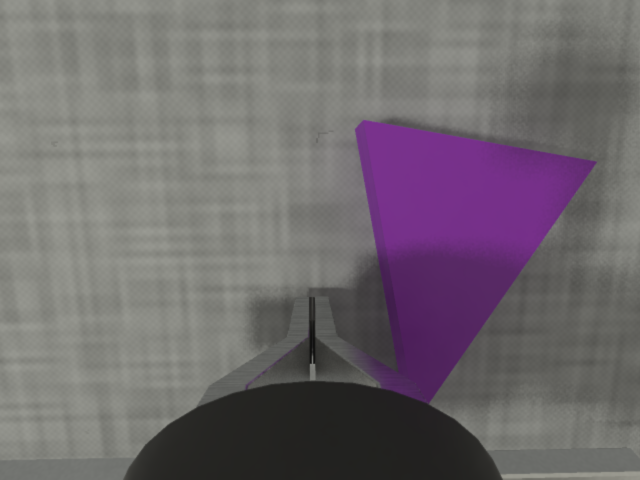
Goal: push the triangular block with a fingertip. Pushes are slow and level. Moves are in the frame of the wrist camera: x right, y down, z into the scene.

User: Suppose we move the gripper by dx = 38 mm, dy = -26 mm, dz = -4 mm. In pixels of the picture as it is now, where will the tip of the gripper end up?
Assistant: (413, 250)

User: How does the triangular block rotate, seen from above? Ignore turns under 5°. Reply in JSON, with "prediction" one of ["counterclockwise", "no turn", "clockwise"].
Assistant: {"prediction": "no turn"}

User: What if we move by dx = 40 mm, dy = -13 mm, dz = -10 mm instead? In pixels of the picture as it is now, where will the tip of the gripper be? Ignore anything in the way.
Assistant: (423, 286)

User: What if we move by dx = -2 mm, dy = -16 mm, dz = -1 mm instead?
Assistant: (308, 277)

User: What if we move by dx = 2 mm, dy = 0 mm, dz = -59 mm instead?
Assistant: (317, 375)
